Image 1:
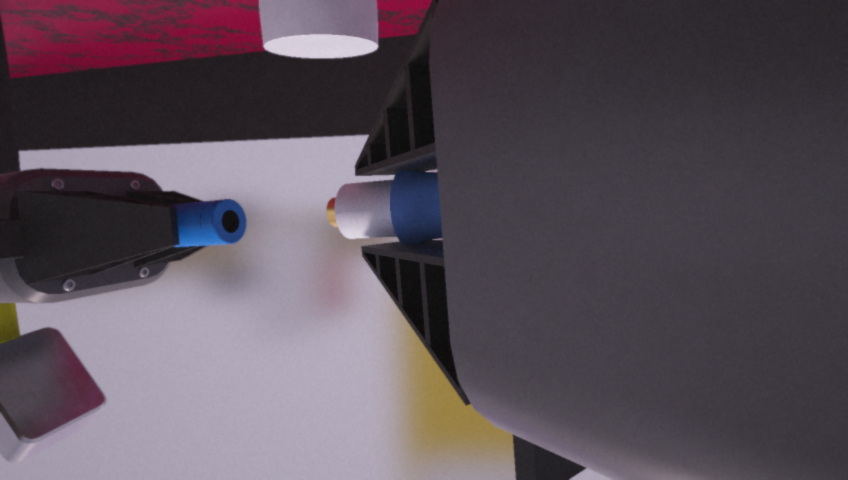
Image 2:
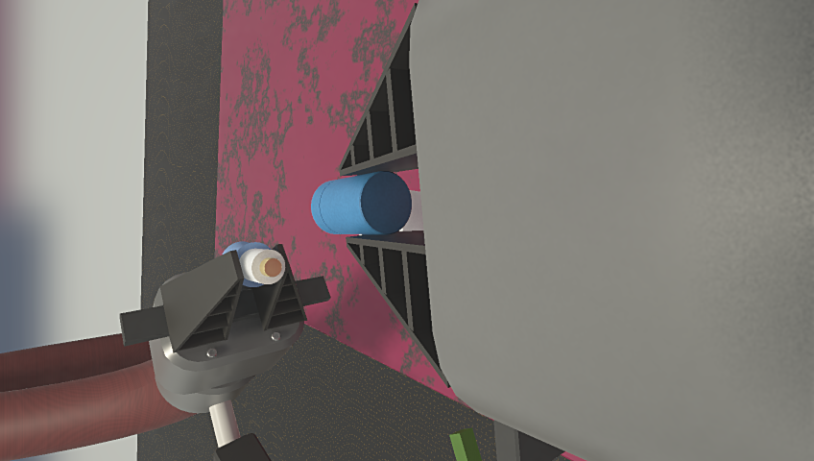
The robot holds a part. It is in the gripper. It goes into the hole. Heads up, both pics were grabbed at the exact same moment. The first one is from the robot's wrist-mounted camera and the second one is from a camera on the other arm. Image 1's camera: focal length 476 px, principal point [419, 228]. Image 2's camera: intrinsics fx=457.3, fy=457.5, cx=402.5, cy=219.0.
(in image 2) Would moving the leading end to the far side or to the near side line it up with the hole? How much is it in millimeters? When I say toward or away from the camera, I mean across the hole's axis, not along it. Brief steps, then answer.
Image 2: leading end at [273, 267], hole at [335, 207]
Image 1: leading end at [334, 211], hole at [230, 221]
Let g be the gap along the axis, d the offset away from image 2's camera, and s the offset downward in image 2
s ≈ 23.6 mm
In image 2 it looks 29.5 mm out along the axis: 0.47 g - 0.87 d + 0.15 s = 29.5
In image 1 it looks 27.9 mm out along the axis: 0.71 g - 0.12 d - 0.7 s = 27.9
Solving: g = 63.3 mm, d = 4.4 mm
Answer: near side, 4.4 mm
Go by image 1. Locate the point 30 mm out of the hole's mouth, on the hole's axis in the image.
[293, 216]
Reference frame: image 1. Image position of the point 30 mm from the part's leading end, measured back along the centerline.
[430, 205]
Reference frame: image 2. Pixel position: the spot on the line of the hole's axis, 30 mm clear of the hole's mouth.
[297, 210]
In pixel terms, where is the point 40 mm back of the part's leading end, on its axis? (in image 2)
[243, 262]
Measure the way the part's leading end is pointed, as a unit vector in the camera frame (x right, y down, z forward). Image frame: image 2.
[0.60, -0.02, -0.80]
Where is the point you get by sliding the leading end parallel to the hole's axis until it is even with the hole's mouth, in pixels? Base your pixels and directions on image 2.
[343, 280]
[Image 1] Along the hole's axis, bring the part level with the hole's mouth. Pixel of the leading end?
[177, 224]
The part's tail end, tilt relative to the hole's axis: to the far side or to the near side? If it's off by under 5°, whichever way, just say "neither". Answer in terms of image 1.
neither
